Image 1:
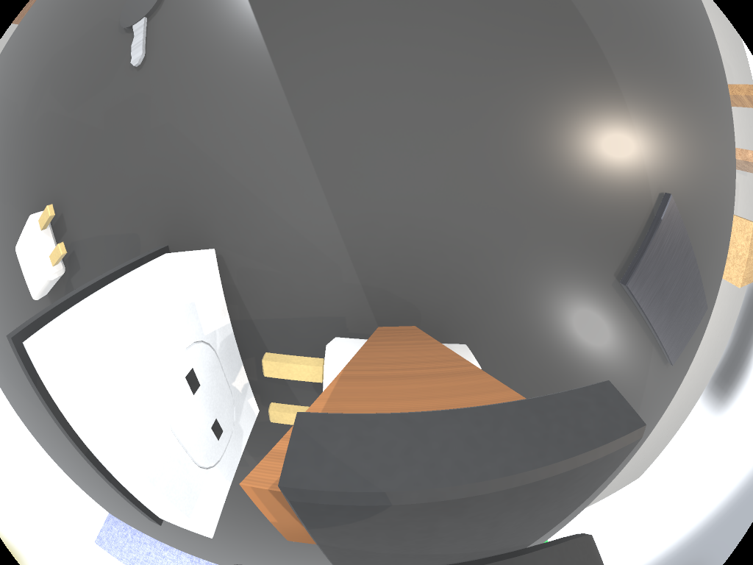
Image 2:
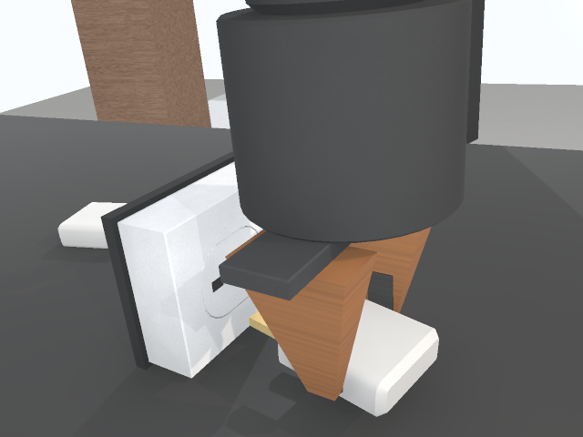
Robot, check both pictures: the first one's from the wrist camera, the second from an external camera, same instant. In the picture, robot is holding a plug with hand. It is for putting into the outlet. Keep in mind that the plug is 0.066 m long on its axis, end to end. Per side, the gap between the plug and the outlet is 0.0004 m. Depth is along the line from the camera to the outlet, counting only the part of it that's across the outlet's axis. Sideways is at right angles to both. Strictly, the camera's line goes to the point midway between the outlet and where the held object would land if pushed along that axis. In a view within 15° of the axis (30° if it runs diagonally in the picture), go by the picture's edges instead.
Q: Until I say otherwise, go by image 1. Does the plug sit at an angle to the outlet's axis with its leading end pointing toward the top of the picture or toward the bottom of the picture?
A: Up
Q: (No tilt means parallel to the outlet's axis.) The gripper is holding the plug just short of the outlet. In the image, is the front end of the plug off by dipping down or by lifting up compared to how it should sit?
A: up
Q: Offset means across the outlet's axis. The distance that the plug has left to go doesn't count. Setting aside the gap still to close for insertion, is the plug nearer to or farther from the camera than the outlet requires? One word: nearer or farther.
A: farther
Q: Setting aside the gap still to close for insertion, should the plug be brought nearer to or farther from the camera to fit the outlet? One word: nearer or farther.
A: nearer
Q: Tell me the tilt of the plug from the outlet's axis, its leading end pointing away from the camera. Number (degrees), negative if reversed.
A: -9
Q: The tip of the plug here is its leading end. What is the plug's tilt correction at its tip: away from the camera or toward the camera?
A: The tip needs 9° away from the camera.
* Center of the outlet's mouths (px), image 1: [205, 407]
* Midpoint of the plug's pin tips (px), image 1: [266, 390]
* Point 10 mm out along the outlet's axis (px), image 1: [231, 411]
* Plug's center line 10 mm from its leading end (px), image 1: [296, 393]
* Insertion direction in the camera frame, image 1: [-1.00, 0.02, 0.01]
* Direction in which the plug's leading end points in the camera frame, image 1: [-0.99, -0.09, -0.12]
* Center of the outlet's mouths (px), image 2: [234, 271]
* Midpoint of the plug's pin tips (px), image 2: [272, 304]
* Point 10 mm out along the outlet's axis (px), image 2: [253, 276]
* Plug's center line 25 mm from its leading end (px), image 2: [320, 328]
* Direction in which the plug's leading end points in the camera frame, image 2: [-0.76, -0.28, 0.59]
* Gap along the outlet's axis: 18.3 mm
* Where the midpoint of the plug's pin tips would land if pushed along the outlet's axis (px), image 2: [236, 294]
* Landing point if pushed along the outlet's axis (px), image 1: [219, 385]
